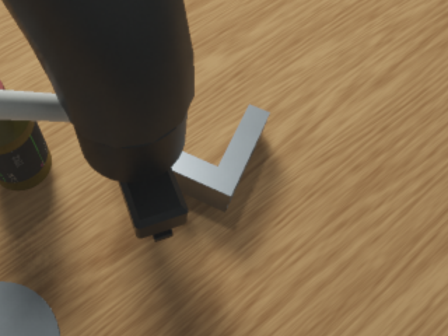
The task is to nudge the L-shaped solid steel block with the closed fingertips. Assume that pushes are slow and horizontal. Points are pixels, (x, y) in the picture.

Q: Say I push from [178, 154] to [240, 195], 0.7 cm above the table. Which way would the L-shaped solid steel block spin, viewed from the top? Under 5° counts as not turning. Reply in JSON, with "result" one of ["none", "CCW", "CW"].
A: {"result": "CCW"}
